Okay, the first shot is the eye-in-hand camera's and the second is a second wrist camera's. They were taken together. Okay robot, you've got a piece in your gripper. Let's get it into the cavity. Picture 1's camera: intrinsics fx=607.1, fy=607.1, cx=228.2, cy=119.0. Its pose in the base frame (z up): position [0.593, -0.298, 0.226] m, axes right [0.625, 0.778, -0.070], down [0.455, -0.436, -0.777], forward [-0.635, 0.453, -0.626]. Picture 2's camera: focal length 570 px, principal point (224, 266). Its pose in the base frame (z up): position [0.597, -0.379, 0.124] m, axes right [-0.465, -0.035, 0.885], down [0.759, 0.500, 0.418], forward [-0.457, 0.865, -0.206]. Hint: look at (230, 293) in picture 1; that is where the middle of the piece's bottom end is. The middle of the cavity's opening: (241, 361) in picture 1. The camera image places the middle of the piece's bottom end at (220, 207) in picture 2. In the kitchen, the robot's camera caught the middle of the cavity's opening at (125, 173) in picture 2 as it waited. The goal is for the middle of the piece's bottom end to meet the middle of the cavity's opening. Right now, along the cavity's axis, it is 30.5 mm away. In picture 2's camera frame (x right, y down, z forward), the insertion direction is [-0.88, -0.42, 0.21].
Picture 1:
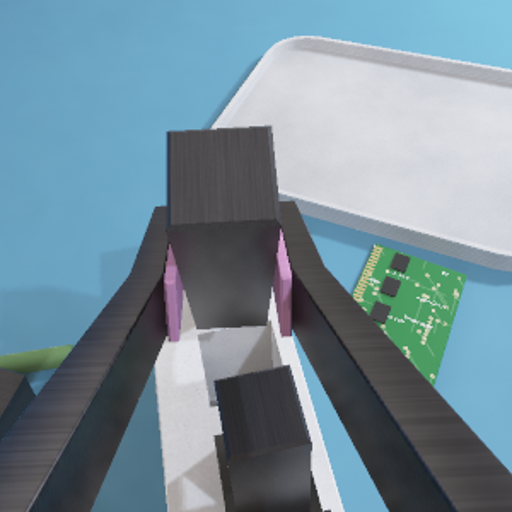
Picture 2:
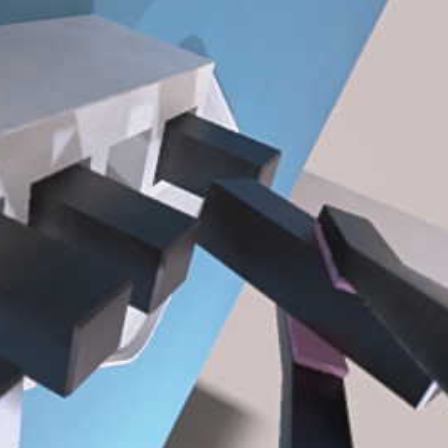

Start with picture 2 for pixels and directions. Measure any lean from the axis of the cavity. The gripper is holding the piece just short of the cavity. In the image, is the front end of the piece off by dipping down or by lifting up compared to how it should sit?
up
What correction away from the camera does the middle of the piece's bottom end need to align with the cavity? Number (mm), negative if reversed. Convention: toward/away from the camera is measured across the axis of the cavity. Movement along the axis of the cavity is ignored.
-2.6
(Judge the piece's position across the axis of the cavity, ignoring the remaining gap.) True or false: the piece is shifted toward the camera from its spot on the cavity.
False
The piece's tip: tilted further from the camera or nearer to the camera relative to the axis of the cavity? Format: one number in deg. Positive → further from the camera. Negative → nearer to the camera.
19
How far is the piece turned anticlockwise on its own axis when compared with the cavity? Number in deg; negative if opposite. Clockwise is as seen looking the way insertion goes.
-9
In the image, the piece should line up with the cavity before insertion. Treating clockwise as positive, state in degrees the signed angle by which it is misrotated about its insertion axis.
+9°
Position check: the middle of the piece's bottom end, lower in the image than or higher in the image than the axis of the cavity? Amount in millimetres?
higher, 2.4 mm
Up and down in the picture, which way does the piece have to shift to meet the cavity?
Down
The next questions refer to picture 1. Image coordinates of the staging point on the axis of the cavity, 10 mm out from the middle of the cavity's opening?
(239, 343)
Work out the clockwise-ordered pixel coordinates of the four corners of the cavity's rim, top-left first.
(197, 334), (270, 319), (289, 390), (209, 407)
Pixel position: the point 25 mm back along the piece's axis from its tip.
(228, 266)
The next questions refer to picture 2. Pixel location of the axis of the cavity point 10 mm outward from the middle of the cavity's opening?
(154, 186)
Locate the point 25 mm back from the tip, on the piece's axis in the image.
(283, 250)
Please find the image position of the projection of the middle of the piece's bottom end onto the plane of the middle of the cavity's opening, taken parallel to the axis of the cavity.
(132, 167)
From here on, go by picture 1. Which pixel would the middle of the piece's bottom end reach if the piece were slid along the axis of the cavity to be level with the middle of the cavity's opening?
(236, 351)
